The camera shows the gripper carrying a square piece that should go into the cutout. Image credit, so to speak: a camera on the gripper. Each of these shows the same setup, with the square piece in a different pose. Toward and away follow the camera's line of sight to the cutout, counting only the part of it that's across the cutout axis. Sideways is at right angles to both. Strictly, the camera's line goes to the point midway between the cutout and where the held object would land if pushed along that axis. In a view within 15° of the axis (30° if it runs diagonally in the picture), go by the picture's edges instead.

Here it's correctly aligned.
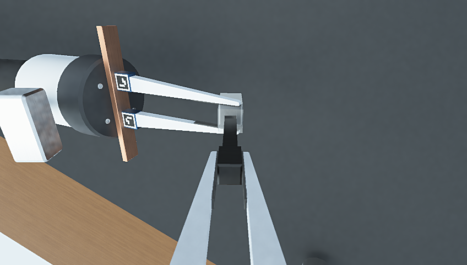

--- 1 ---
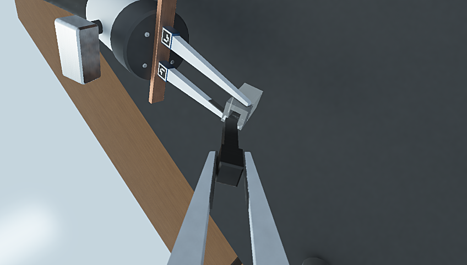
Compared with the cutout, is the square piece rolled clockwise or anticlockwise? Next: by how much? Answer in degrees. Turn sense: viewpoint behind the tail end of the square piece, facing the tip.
3° anticlockwise
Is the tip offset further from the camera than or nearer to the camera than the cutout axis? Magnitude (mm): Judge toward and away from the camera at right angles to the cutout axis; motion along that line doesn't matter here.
6 mm nearer
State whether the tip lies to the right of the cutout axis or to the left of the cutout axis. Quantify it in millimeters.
1 mm right
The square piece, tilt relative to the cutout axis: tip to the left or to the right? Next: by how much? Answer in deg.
13° left
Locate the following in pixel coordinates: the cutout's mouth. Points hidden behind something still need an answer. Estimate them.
(234, 116)
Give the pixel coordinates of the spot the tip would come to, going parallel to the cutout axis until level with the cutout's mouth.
(238, 112)

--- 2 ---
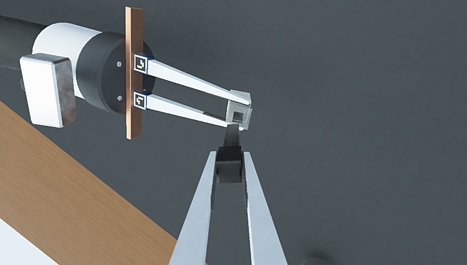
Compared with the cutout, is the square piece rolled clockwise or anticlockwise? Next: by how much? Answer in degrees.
14° anticlockwise
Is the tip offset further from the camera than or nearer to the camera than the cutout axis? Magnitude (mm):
1 mm further
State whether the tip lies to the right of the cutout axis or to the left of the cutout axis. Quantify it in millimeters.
4 mm left
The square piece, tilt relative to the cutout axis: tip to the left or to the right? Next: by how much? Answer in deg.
1° right
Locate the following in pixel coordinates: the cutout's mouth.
(238, 117)
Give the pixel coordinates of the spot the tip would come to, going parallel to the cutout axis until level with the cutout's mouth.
(233, 118)

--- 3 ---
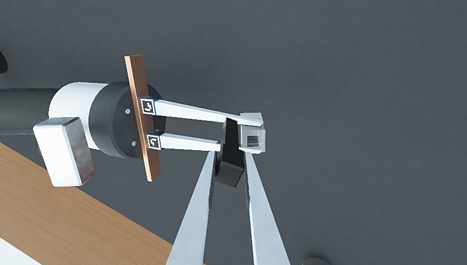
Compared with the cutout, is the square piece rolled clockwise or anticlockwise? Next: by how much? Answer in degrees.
24° clockwise
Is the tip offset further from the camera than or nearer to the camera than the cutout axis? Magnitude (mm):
18 mm nearer
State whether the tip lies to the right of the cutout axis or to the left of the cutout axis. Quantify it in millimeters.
18 mm left
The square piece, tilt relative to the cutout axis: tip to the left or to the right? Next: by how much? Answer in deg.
1° left
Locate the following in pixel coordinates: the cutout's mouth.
(253, 141)
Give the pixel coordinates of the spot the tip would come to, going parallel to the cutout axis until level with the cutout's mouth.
(230, 121)

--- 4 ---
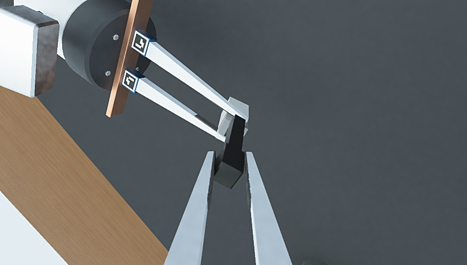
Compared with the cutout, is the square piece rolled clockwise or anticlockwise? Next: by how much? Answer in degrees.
4° clockwise
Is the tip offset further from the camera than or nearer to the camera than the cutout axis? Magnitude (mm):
14 mm nearer
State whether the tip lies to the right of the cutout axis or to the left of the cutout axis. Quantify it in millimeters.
4 mm right
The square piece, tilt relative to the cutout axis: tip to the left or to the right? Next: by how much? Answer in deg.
2° right
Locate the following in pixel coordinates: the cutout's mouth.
(231, 133)
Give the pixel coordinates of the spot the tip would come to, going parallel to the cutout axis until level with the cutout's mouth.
(237, 119)

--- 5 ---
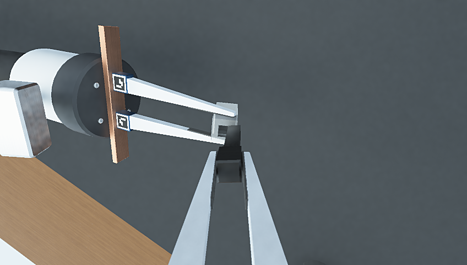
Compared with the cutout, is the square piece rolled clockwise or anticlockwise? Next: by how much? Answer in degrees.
9° anticlockwise
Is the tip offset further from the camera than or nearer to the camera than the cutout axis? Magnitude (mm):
2 mm nearer
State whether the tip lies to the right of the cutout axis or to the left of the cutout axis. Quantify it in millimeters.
8 mm right
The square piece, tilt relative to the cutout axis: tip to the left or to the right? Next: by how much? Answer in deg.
3° right
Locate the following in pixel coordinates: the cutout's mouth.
(224, 131)
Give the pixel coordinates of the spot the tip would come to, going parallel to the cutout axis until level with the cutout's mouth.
(234, 130)
